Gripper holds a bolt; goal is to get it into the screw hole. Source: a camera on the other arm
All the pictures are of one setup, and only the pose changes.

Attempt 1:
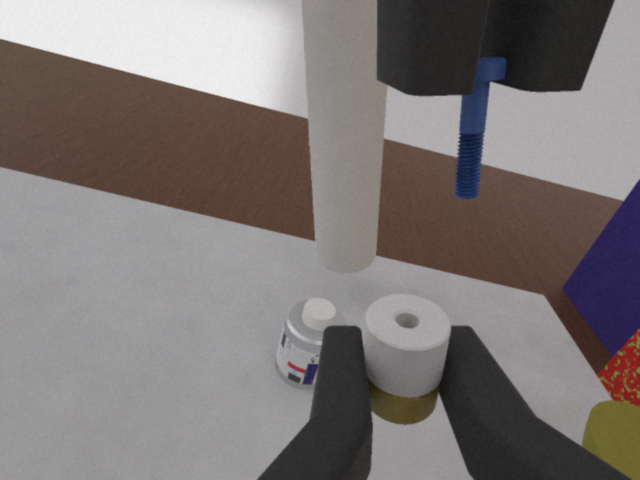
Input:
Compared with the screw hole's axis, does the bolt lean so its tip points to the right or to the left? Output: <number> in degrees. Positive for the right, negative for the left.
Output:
4
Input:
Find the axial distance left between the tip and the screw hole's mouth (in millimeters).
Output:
30 mm

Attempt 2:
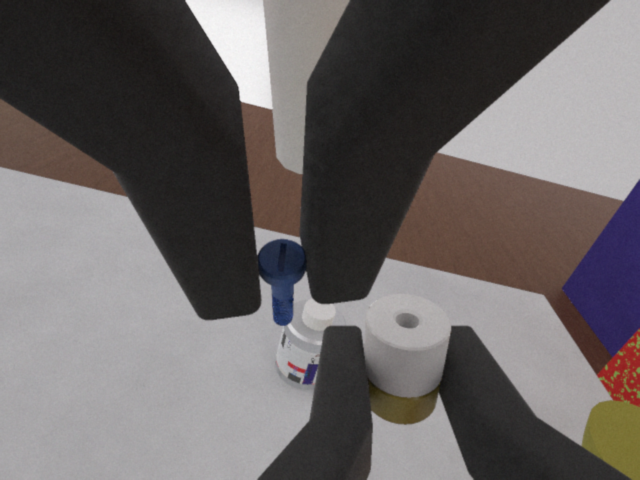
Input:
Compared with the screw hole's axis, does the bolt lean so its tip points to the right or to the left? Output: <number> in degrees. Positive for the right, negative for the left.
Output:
-7
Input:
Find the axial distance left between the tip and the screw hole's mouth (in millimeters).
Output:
5 mm
